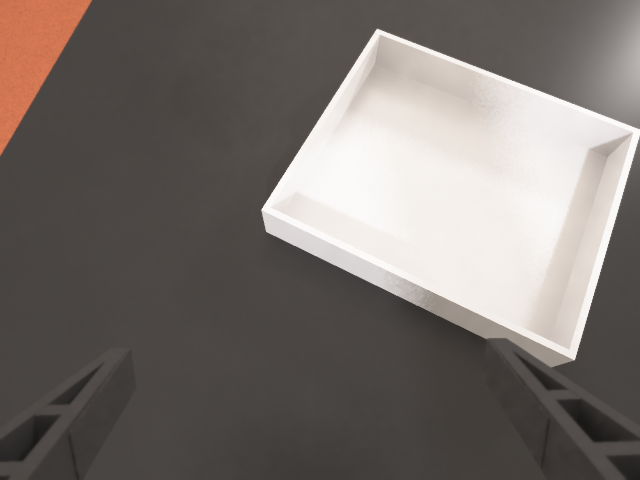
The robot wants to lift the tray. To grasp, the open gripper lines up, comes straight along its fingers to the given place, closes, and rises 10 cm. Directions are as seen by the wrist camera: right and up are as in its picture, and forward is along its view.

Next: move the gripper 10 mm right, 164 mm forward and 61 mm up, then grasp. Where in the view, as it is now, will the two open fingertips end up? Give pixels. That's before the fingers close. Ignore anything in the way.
(253, 200) and (408, 197)

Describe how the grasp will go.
It swings in the fingers, since they grip too far from its center of mass.
